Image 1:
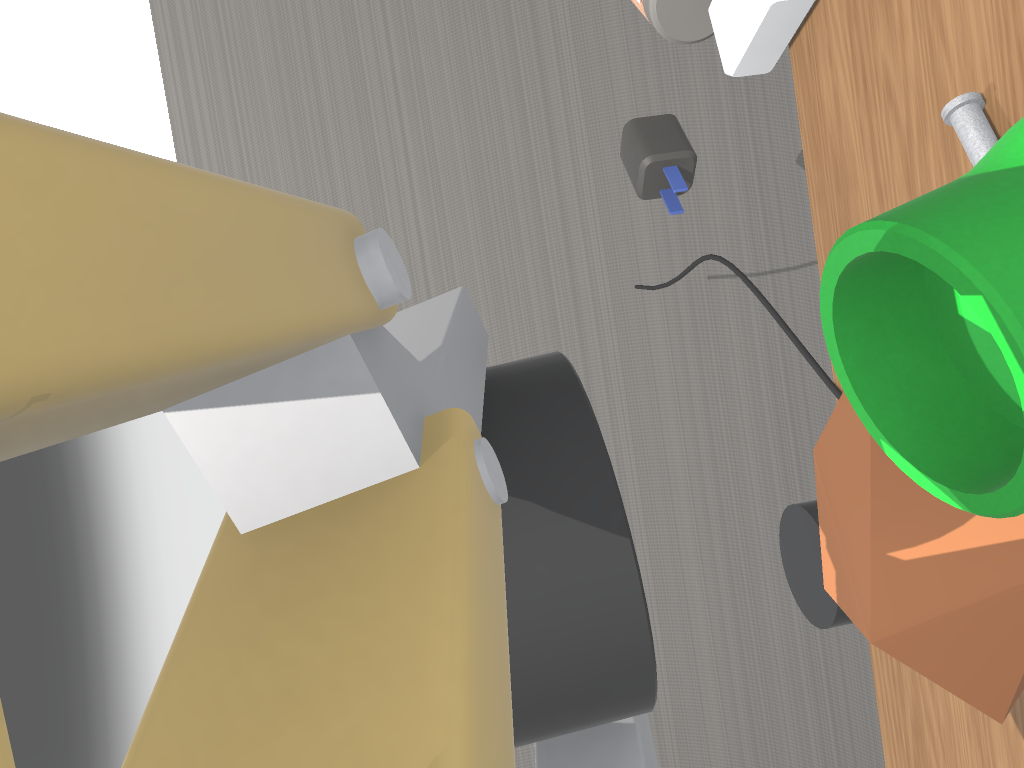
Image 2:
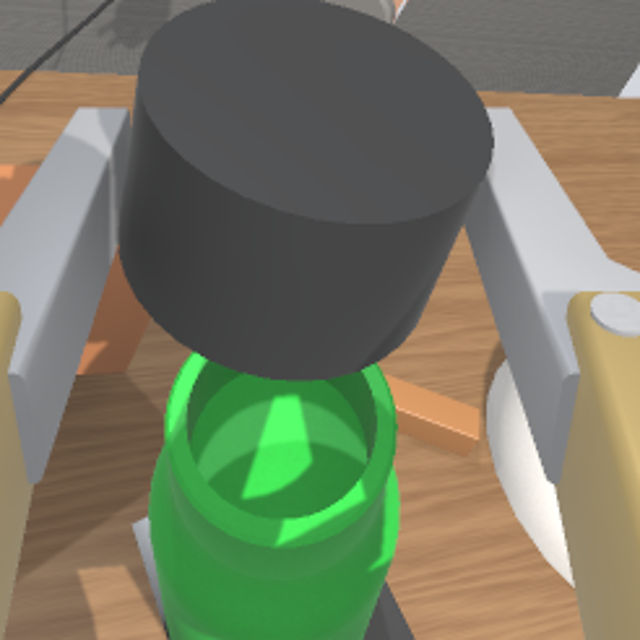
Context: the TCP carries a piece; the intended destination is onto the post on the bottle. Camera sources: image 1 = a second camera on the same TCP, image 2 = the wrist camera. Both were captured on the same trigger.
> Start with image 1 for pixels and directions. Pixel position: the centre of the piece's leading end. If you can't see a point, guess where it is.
(599, 525)
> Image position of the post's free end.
(916, 374)
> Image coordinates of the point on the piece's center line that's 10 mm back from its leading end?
(514, 546)
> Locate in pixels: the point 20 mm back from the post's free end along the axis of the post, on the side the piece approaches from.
(766, 447)
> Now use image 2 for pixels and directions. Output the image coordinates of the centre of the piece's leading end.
(276, 239)
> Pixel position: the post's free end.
(282, 413)
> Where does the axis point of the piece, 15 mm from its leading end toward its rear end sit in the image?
(301, 153)
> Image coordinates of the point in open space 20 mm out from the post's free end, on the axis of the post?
(287, 349)
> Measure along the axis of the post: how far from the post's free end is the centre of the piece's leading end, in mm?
40 mm
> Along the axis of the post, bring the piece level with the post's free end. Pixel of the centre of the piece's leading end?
(268, 387)
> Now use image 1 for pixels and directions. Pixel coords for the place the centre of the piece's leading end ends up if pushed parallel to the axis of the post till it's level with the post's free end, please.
(895, 381)
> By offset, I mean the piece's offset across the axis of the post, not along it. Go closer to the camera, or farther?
Closer.
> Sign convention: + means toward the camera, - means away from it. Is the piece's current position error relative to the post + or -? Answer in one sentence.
The error is -.
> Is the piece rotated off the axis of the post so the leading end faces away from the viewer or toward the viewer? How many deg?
1° toward
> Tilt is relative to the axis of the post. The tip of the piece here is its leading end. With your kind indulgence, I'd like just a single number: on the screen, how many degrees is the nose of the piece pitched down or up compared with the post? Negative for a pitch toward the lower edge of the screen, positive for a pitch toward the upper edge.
-12°
